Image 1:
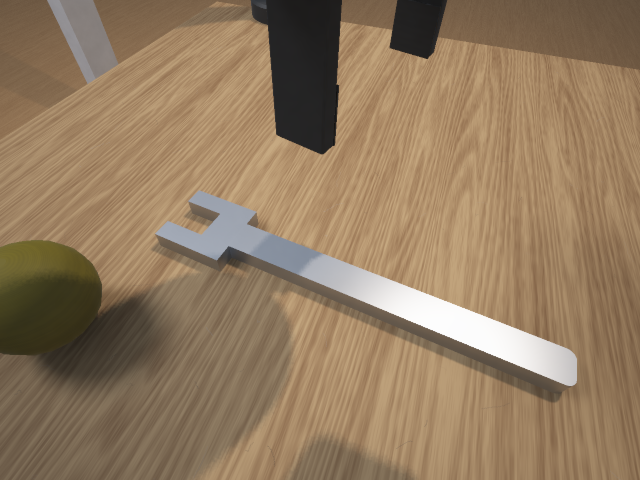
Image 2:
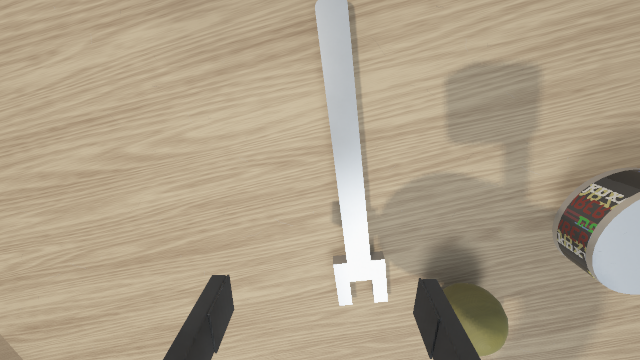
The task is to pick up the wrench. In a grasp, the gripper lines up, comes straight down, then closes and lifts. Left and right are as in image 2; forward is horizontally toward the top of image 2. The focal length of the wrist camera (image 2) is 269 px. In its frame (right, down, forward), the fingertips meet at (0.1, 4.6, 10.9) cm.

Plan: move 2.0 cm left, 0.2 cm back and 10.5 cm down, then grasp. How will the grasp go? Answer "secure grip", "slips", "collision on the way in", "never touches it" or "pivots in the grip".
collision on the way in
